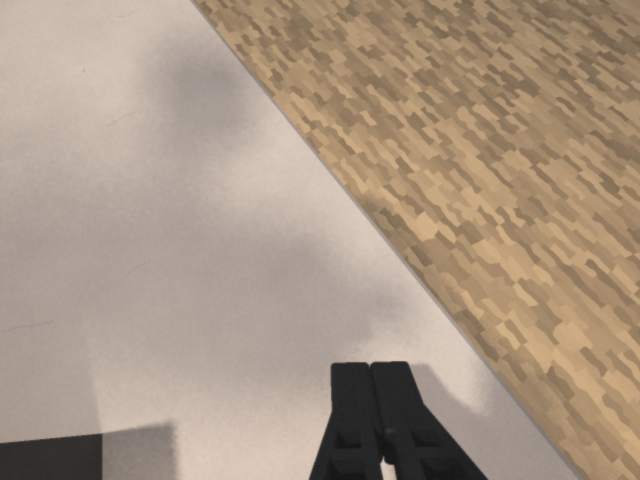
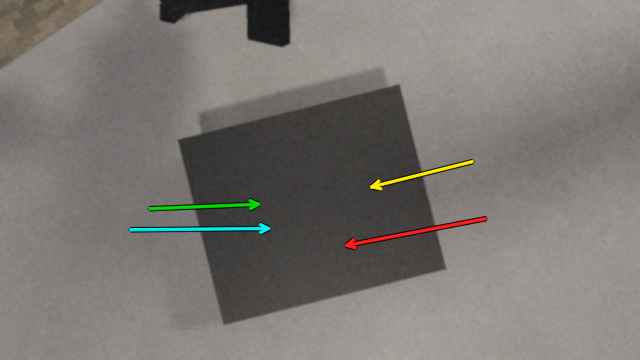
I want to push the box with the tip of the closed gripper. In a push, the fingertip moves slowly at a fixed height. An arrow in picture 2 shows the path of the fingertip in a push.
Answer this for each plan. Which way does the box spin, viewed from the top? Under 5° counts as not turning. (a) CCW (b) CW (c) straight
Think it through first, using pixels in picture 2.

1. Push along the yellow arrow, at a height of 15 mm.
Center of mass: (312, 202)
Path: (472, 161) to (371, 186)
The line of the push goes through the center of mass.
That leaves almost no lever to turn it.
Answer: c
